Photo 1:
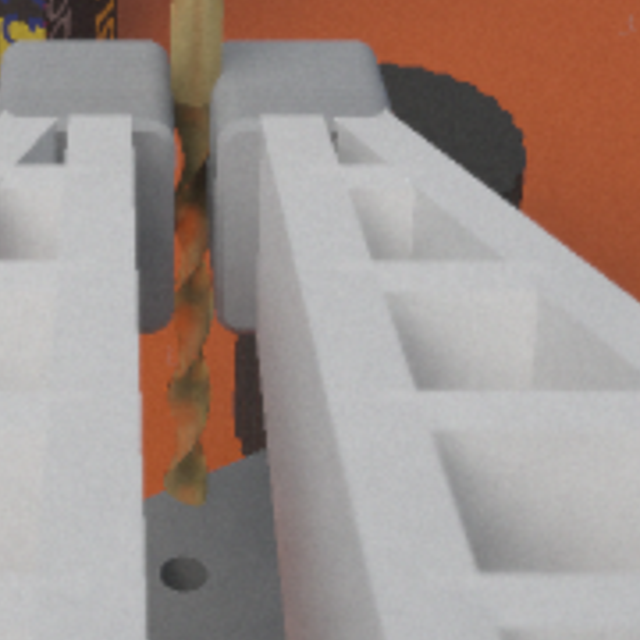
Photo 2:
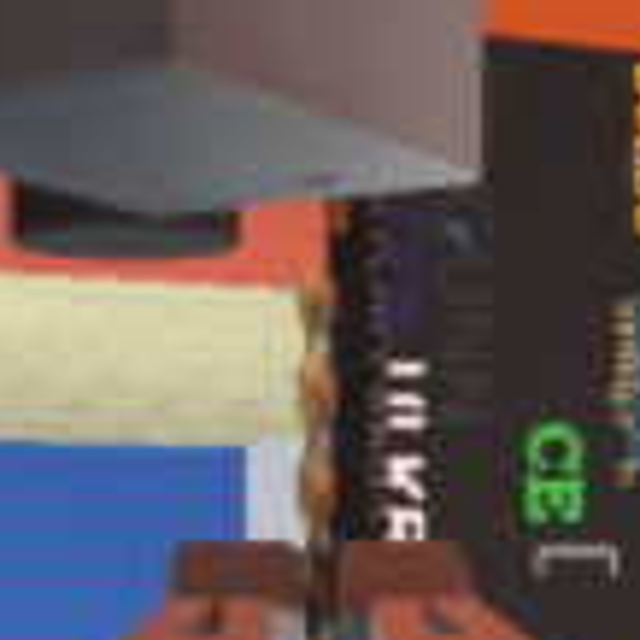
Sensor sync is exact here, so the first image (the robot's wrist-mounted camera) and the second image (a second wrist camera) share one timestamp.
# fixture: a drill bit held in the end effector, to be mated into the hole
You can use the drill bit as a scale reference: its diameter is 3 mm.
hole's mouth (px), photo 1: [183, 574]
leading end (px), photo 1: [185, 495]
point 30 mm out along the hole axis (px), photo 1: [191, 225]
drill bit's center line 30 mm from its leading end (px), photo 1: [194, 129]
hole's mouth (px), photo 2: [315, 180]
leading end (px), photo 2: [315, 275]
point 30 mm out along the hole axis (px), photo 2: [314, 569]
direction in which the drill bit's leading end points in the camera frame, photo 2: [0.00, -1.00, -0.04]
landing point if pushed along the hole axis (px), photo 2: [315, 180]
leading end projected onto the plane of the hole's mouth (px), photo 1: [183, 574]
